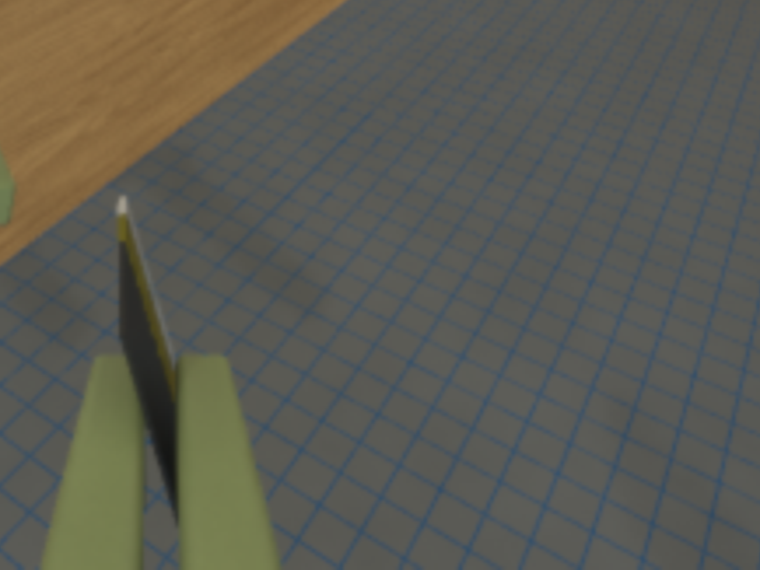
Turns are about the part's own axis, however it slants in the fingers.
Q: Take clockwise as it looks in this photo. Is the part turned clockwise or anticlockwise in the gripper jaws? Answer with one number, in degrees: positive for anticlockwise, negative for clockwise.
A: 16.5
